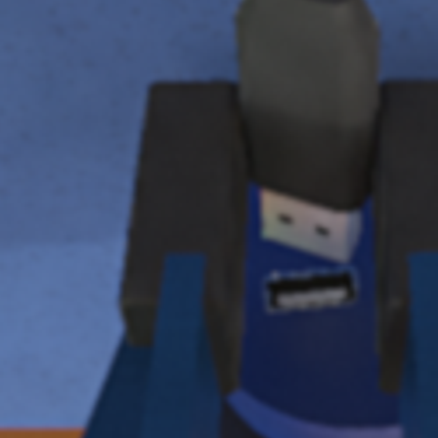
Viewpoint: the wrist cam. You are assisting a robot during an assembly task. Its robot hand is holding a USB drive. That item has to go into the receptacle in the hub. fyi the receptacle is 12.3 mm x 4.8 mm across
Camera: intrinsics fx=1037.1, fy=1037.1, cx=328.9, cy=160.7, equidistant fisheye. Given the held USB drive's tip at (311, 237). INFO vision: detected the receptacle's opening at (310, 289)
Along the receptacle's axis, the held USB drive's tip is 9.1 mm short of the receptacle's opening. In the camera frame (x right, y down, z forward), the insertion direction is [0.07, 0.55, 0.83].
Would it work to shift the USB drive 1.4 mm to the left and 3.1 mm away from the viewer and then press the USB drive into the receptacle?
No. That move goes the wrong way. Tilt the USB drive's rear end 5° to the left and 5° toward the viewer, pivoting on its leading end. Turn it 27° anticlockwise, as seen from its rear end. Shift the USB drive 1.4 mm to the left and 3.1 mm toward the viewer. Then guide it straight in.
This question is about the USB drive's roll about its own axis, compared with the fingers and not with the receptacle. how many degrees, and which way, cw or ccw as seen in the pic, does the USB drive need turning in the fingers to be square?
22° ccw
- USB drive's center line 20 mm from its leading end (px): (309, 140)
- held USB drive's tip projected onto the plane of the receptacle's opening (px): (316, 268)
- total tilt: 7°
